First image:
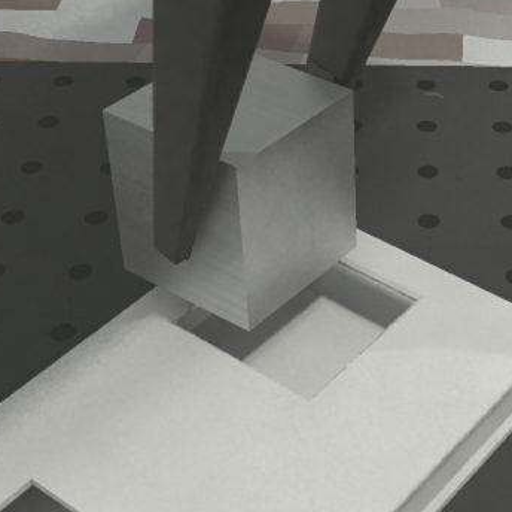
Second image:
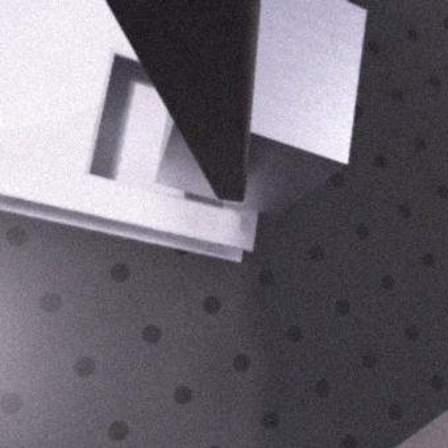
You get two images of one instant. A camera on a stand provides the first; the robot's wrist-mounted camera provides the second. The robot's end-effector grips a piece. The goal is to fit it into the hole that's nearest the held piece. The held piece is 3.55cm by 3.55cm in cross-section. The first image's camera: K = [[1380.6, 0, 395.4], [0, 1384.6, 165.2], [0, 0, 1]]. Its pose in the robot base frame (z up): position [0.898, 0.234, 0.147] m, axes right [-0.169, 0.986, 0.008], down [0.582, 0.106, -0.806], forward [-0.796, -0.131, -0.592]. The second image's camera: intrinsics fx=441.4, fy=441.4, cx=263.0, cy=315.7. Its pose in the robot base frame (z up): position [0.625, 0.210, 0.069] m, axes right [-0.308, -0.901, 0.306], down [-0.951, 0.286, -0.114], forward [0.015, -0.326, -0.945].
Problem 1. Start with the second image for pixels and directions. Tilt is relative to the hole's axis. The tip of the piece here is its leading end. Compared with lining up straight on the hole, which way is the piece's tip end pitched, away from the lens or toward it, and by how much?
Away from the lens, 2°
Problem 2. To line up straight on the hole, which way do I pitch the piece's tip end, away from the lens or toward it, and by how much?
Toward the lens, 2°
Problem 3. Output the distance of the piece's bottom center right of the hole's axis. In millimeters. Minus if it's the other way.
16.1
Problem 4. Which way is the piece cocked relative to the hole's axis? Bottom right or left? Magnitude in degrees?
Left, 3 degrees
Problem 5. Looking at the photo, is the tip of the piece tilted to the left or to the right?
To the left.
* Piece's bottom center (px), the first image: (241, 257)
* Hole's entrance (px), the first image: (296, 308)
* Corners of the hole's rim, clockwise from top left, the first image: (172, 319), (286, 231), (417, 296), (308, 396)
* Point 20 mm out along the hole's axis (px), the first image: (293, 235)
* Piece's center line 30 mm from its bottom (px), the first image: (232, 139)
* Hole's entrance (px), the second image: (170, 129)
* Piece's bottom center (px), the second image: (228, 140)
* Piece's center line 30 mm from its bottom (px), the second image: (265, 80)
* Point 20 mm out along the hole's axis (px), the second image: (178, 87)
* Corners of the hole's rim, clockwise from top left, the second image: (114, 50), (241, 92), (223, 206), (88, 172)
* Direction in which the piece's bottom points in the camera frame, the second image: [-0.34, 0.07, 0.94]
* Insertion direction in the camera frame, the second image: [-0.31, 0.11, 0.95]
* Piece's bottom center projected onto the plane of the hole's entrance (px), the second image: (224, 149)
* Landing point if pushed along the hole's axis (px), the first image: (243, 275)
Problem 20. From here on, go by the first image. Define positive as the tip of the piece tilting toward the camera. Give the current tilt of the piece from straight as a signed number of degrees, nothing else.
4
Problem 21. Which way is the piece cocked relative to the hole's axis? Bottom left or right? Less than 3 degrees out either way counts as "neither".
neither
